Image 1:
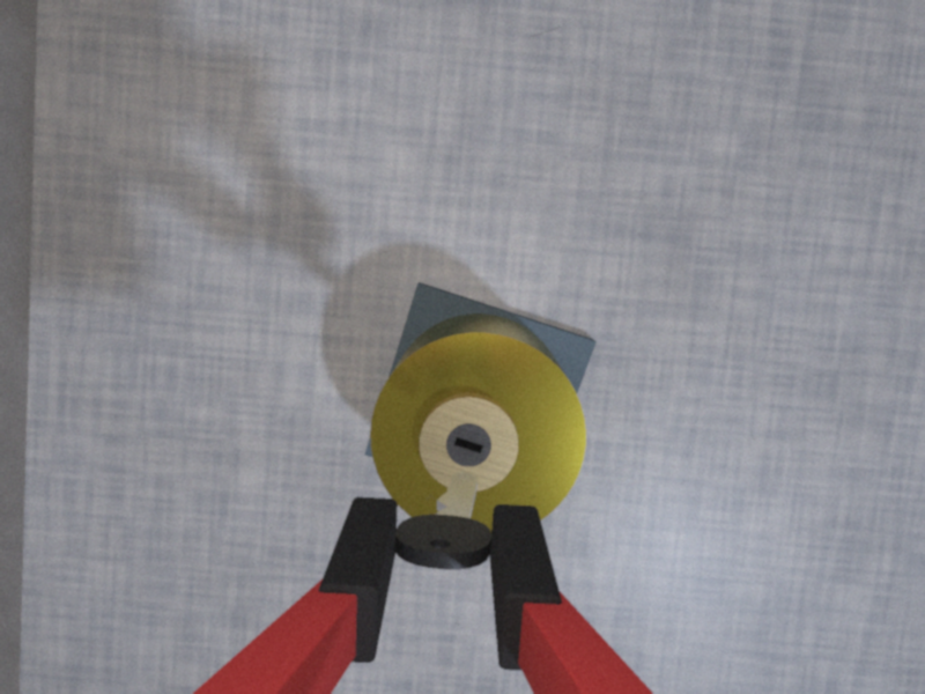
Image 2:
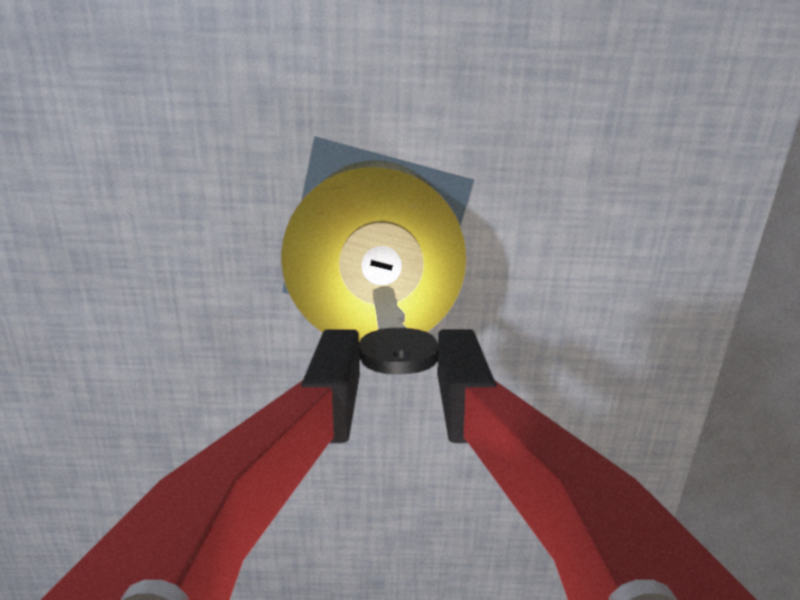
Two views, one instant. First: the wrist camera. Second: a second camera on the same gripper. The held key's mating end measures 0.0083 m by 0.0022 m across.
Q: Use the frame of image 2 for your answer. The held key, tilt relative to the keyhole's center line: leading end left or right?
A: left
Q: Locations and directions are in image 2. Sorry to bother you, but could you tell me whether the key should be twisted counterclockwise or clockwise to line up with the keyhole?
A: Clockwise
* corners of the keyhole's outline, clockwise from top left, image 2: (370, 258), (394, 264), (392, 272), (368, 266)
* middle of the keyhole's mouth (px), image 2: (381, 265)
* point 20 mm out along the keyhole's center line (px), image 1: (467, 468)
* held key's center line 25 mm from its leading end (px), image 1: (453, 509)
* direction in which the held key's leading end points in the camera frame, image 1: [0.10, -0.11, 0.99]
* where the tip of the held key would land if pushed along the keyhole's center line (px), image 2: (384, 267)
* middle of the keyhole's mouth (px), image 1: (468, 445)
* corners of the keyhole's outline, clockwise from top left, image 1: (456, 436), (483, 445), (480, 453), (453, 445)
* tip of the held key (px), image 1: (463, 476)
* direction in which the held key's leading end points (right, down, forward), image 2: [-0.10, -0.38, 0.92]
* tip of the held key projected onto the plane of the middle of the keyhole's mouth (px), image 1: (465, 442)
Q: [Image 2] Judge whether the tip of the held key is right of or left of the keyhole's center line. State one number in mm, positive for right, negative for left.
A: 1.0
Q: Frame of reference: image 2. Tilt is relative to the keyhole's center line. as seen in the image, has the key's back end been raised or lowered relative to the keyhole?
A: it's been lowered.
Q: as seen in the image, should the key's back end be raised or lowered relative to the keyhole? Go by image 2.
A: it should be raised.
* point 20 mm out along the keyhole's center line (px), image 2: (381, 279)
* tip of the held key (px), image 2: (384, 289)
